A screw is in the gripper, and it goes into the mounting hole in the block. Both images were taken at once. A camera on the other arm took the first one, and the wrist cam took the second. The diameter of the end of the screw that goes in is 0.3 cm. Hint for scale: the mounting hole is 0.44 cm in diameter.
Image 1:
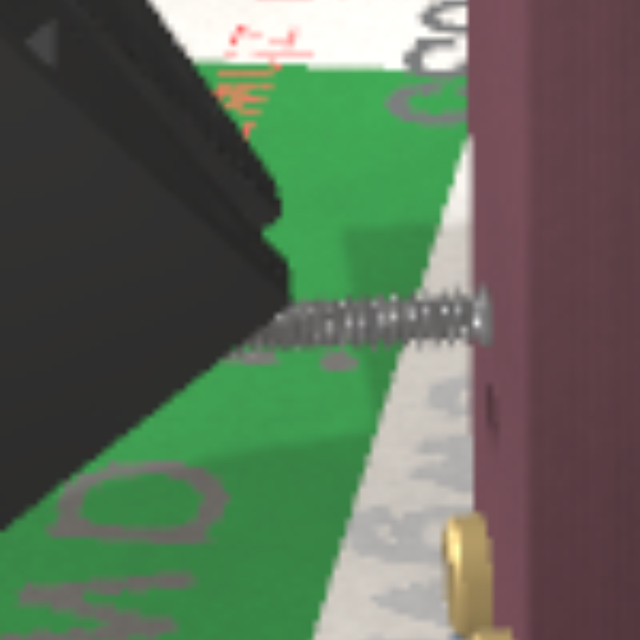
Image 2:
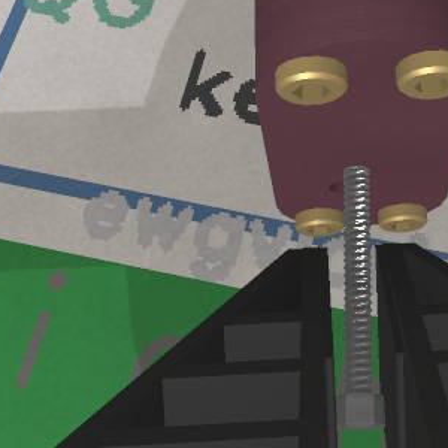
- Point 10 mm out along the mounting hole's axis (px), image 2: (352, 274)
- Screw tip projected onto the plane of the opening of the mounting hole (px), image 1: (494, 316)
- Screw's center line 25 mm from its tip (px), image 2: (359, 417)

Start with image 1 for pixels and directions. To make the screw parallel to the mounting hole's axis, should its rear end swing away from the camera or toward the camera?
Toward
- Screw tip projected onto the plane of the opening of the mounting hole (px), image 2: (356, 167)
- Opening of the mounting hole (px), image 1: (493, 428)
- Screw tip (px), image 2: (356, 169)
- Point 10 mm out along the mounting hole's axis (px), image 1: (286, 442)
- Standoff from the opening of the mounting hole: 0.2 mm

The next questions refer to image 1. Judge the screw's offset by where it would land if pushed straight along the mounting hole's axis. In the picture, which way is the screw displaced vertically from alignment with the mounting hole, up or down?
Up

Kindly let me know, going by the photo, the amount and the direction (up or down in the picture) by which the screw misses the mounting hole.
Up, 5.3 mm

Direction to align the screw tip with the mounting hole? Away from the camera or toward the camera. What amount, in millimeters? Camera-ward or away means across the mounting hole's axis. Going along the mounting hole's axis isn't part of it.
Away, 4.0 mm

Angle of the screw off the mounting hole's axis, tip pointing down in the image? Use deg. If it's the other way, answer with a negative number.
1.4
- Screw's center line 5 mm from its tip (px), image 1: (384, 321)
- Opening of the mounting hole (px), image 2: (347, 187)
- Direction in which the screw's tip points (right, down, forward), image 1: [1.00, -0.04, 0.06]
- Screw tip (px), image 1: (490, 316)
